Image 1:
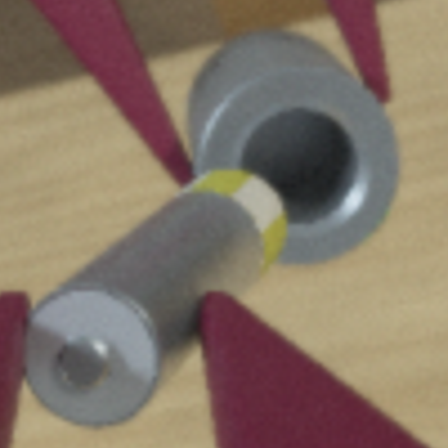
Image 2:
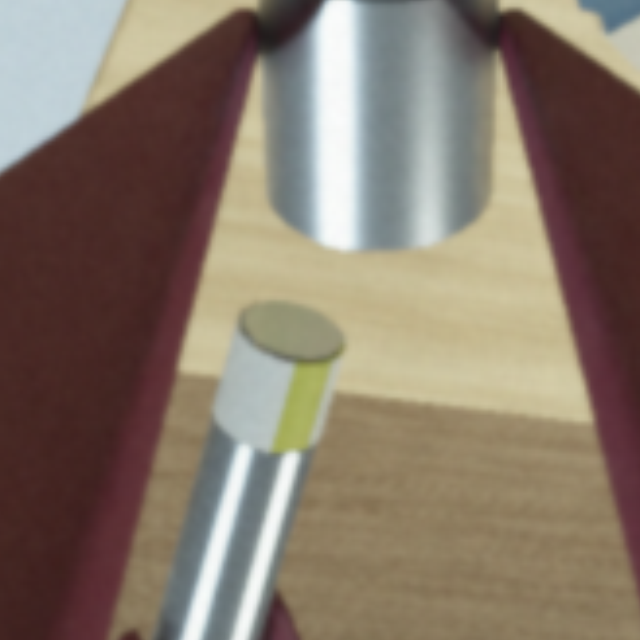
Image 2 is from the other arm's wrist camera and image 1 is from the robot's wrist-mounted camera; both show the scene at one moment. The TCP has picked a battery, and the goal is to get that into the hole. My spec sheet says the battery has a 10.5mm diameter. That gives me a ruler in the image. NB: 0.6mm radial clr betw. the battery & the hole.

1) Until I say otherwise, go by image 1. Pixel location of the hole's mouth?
(299,169)
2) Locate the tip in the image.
(230,225)
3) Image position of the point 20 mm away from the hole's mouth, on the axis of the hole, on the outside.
(321,210)
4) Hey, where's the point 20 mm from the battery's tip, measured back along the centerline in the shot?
(175,276)
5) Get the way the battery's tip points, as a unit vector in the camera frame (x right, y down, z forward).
[0.27, -0.26, 0.93]
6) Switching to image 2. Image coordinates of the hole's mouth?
(379,188)
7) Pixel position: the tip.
(292,328)
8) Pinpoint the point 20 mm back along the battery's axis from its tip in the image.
(243,502)
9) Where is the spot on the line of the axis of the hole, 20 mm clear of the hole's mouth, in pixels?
(379,366)
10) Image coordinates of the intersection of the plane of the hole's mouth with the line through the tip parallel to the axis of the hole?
(288,194)
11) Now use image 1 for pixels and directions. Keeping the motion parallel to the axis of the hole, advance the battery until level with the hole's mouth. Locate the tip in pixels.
(221,193)
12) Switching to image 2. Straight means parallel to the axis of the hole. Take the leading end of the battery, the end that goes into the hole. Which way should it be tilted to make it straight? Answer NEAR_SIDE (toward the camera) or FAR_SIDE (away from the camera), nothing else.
NEAR_SIDE
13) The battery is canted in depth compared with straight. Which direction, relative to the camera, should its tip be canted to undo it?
Toward the camera
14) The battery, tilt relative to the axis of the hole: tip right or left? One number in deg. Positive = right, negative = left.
15
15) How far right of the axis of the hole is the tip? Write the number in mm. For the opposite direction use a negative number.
-8.0
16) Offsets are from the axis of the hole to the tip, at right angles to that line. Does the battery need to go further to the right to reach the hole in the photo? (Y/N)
Y
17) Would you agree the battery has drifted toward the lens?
Yes
